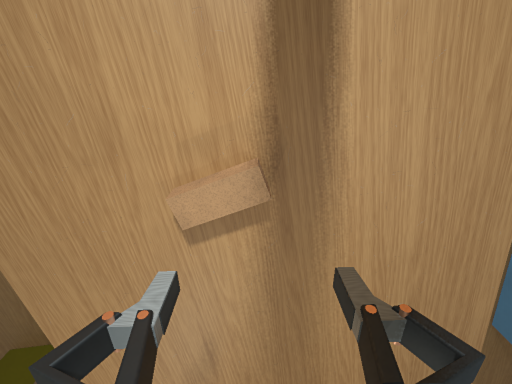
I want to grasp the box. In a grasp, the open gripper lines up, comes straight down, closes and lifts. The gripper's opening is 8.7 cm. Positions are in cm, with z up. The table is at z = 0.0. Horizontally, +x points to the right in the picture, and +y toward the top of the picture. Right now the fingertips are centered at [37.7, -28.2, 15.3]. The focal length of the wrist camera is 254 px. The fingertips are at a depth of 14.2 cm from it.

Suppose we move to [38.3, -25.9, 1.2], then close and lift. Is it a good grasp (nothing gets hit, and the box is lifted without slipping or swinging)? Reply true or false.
false

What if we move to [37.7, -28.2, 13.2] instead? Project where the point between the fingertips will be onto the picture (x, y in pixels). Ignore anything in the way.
[255, 255]

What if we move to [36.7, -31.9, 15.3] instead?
[240, 326]
